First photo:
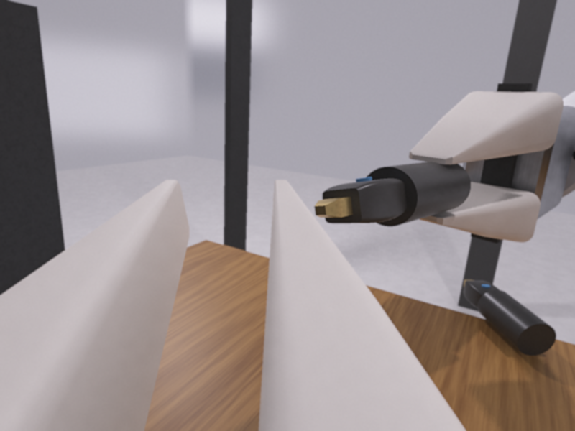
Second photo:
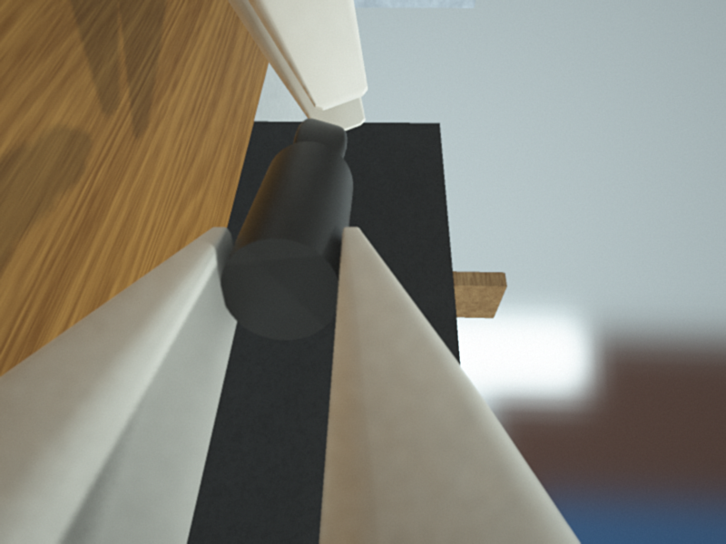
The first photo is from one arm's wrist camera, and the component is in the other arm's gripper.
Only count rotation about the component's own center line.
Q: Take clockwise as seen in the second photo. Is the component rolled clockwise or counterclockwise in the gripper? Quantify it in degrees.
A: Clockwise, 16°

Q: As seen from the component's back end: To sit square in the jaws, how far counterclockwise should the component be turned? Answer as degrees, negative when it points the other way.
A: 16

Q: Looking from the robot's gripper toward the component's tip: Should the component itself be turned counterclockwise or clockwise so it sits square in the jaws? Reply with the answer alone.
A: Counterclockwise

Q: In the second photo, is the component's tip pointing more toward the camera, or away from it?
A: Away

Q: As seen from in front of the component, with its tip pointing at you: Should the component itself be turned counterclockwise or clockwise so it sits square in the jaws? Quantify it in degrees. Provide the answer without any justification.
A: Clockwise, 16°
